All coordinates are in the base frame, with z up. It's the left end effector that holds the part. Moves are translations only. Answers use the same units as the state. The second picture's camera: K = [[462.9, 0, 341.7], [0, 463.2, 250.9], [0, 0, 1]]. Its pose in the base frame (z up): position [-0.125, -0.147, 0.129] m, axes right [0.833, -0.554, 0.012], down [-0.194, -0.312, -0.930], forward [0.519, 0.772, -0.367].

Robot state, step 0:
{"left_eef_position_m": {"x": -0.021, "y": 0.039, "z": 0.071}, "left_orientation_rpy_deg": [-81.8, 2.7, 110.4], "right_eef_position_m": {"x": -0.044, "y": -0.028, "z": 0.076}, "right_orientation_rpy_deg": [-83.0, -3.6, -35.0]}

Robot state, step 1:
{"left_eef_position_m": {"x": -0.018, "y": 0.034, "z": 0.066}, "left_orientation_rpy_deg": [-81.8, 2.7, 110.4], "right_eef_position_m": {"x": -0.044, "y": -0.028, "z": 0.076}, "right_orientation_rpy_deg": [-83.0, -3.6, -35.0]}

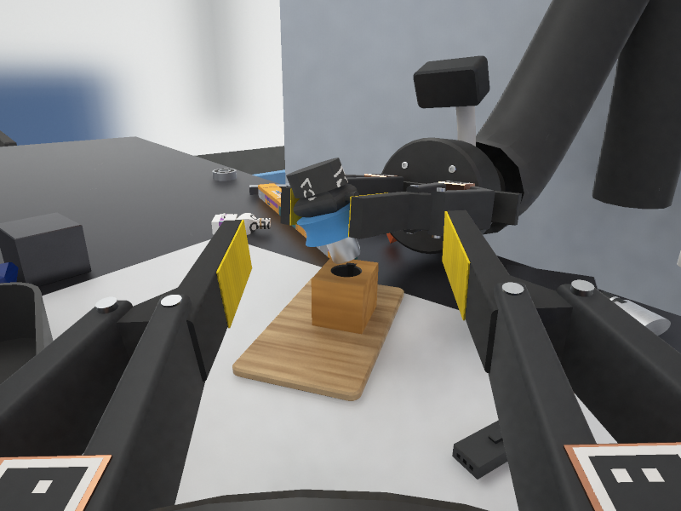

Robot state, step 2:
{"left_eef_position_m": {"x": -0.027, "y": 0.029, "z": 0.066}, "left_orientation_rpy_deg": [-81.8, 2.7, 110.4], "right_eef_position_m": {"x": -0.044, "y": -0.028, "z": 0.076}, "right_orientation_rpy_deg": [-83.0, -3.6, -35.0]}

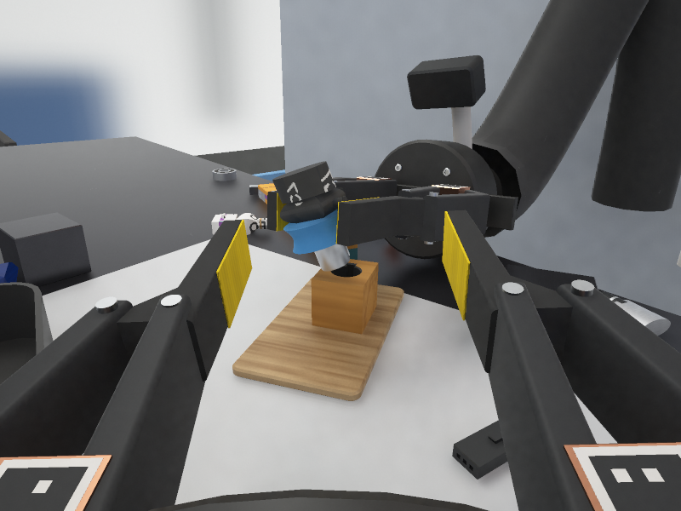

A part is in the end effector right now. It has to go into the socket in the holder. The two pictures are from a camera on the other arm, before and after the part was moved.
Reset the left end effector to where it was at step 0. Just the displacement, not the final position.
{"x": 0.006, "y": 0.010, "z": 0.005}
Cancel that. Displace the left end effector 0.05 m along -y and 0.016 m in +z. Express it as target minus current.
{"x": 0.000, "y": -0.050, "z": 0.016}
